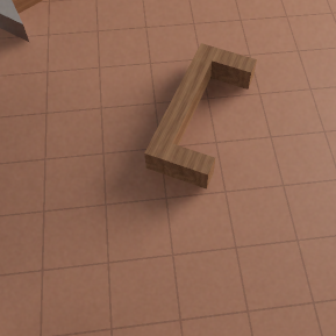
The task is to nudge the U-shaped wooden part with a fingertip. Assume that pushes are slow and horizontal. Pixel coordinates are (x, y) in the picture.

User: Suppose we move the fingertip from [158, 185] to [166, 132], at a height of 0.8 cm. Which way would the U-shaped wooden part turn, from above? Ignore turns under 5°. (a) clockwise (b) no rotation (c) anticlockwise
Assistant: a
